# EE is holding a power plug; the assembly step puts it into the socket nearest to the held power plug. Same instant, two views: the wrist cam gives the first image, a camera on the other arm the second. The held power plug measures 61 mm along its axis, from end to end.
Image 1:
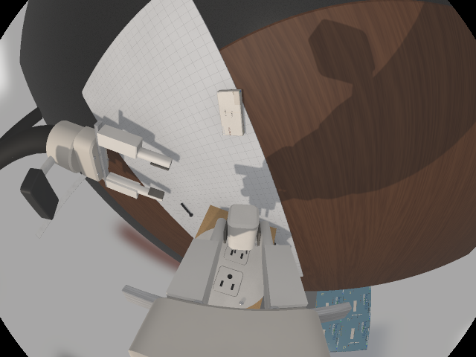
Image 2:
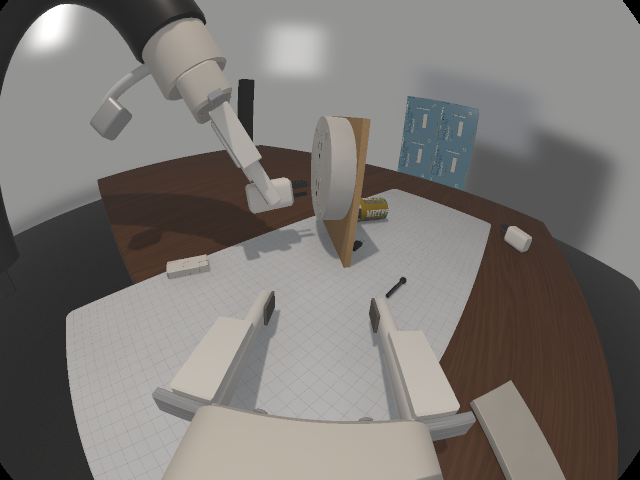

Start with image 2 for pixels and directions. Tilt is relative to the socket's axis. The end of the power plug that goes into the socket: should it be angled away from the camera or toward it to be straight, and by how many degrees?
Toward the camera, 11.4°
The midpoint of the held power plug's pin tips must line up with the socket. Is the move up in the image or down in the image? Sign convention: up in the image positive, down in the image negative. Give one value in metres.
-0.0002
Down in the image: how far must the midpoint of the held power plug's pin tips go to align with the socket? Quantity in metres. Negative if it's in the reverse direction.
0.0002
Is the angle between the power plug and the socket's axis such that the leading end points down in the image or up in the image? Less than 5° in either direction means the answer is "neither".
Up
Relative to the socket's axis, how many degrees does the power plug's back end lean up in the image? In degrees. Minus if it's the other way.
-10.3
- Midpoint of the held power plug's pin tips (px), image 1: (241, 247)
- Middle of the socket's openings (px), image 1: (238, 250)
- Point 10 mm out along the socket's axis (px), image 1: (239, 248)
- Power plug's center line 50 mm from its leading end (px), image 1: (243, 221)
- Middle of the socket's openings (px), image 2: (316, 188)
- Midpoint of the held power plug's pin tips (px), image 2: (305, 187)
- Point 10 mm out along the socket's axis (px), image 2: (307, 188)
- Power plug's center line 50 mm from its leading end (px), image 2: (259, 196)
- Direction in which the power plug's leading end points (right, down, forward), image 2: [0.92, -0.23, 0.32]
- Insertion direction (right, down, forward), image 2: [0.98, -0.02, 0.18]
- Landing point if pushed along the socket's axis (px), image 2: (316, 187)
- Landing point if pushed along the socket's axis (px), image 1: (238, 250)
